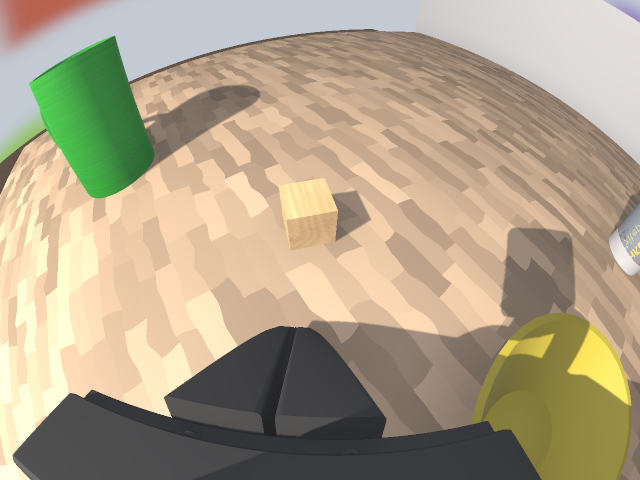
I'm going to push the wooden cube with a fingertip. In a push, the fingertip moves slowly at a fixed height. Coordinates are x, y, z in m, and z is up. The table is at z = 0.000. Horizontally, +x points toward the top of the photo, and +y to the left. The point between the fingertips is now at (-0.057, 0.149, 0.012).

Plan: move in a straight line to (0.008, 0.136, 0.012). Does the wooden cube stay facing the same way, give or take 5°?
No.

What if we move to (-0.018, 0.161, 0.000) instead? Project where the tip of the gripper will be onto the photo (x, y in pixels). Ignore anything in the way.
(276, 268)

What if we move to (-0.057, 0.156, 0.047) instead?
(263, 300)
